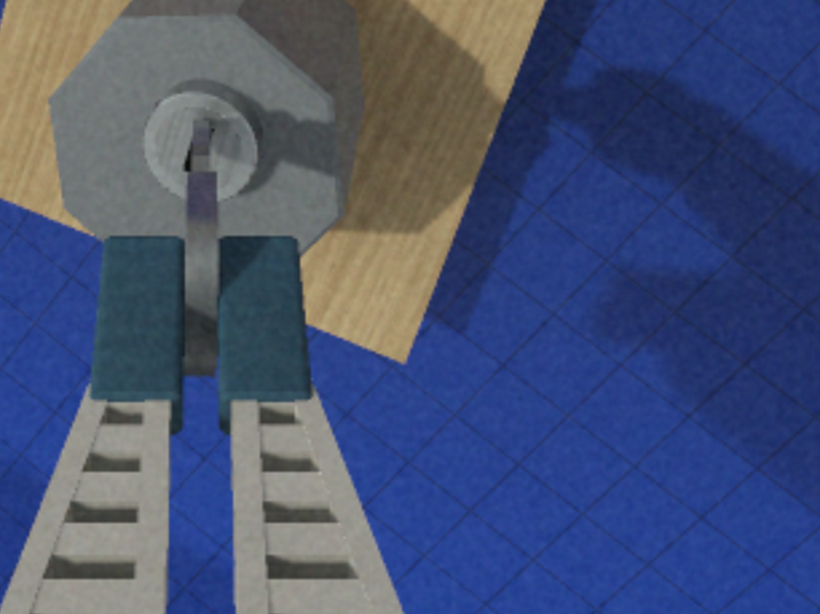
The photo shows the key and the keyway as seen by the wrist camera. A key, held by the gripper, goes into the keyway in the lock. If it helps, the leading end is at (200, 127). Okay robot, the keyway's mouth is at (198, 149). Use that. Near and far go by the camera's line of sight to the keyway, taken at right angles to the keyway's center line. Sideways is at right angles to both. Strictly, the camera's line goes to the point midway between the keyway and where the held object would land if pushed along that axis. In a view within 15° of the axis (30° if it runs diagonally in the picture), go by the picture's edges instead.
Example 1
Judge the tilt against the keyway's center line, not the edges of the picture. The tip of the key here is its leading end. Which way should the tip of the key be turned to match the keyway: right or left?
Right
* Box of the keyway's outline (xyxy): [182, 122, 214, 176]
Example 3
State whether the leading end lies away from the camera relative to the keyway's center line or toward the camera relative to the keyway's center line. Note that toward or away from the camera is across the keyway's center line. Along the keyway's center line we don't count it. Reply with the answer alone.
Toward
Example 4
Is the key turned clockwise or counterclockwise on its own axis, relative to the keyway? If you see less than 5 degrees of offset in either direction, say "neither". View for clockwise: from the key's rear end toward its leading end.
Counterclockwise
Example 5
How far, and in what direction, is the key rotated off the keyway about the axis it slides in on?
16 degrees counterclockwise
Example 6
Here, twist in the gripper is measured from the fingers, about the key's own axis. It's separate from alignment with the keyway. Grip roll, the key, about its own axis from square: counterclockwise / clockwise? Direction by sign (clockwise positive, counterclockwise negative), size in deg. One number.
1
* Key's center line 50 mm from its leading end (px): (200, 313)
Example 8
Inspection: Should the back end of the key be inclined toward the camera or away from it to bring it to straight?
The back end should be inclined 9° away from the camera.
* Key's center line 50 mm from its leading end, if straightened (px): (98, 328)
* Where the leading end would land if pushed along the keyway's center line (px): (203, 123)
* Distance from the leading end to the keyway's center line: 4.7 mm
